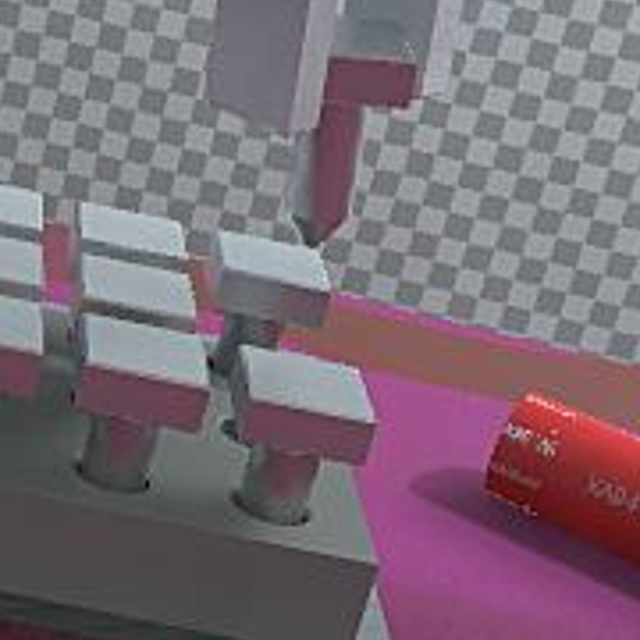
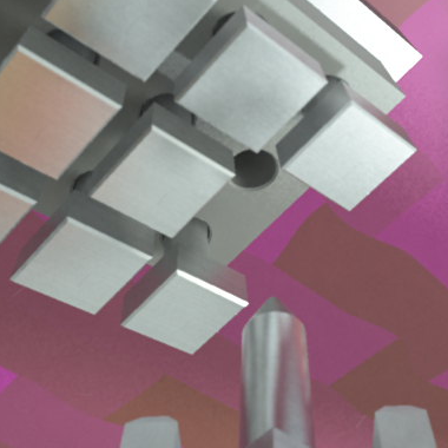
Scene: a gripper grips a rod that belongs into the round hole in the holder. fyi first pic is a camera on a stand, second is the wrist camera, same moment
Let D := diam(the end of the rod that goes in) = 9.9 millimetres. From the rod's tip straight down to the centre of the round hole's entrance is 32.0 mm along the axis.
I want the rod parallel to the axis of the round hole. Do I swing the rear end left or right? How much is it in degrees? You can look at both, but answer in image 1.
right, 6°
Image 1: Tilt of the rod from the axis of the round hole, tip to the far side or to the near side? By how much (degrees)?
far side, 4°
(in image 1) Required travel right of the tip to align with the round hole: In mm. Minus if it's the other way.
-0.4
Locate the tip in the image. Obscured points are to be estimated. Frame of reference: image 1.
(311, 245)
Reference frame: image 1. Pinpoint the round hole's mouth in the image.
(255, 432)
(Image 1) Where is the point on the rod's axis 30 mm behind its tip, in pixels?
(342, 55)
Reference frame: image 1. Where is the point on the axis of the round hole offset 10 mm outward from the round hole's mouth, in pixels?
(271, 374)
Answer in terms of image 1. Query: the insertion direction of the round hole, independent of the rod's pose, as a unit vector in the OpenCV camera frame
[-0.19, 0.92, 0.35]
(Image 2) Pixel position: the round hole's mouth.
(252, 170)
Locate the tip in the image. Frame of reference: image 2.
(273, 301)
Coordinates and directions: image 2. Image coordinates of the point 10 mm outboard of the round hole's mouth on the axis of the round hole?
(257, 203)
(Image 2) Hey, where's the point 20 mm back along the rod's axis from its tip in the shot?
(276, 435)
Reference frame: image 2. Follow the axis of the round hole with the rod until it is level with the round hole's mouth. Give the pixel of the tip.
(252, 172)
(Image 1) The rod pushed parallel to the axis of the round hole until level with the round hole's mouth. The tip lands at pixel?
(257, 433)
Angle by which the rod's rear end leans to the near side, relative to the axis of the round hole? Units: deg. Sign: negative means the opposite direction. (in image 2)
3
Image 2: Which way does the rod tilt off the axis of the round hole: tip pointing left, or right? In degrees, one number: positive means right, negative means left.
7
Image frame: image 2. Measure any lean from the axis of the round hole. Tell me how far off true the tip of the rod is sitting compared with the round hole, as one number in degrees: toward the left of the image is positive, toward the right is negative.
-7°
